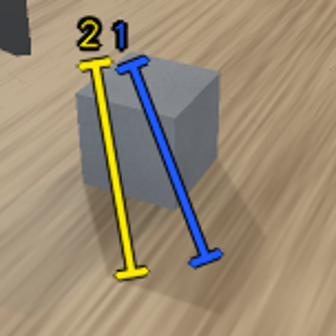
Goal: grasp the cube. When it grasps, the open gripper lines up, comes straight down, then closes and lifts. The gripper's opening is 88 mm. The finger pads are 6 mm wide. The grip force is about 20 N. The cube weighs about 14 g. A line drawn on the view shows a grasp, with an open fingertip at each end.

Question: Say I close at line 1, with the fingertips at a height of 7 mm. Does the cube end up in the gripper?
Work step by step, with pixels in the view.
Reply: Open fingertips: (132, 64) and (205, 258)
Way in: clear.
The fingers overlap it by 18 mm from their tips.
Width at the pads: 33 mm
Once gripped, the pads press on it about 10° from head-on.
Weight: about 14 g
Center of mass: (151, 127), 3 mm horizontally from the middle of where it's gripped
The pads can hold that.
Answer: Yes.
